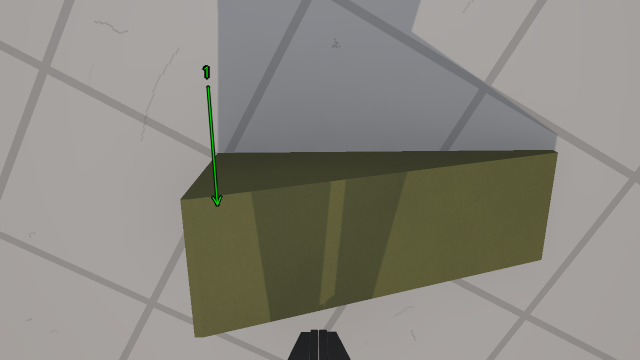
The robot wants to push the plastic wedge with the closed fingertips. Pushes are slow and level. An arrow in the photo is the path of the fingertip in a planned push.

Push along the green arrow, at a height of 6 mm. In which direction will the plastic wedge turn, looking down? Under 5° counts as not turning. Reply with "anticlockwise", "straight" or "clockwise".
anticlockwise
